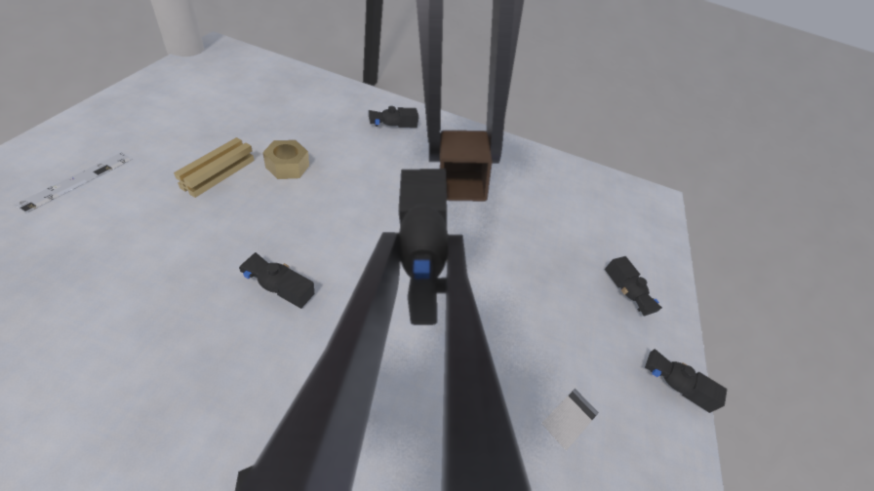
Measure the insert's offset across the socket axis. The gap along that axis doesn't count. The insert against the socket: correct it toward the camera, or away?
toward the camera

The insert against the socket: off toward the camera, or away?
away

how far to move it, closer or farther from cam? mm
closer, 0.8 mm

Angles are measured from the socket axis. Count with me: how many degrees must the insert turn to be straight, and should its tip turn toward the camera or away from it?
7 degrees, away from the camera.

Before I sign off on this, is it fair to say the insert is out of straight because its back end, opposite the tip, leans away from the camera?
Yes

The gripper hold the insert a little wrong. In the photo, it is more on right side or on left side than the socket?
Left side

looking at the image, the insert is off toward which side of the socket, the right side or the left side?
the left side

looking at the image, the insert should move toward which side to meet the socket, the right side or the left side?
the right side
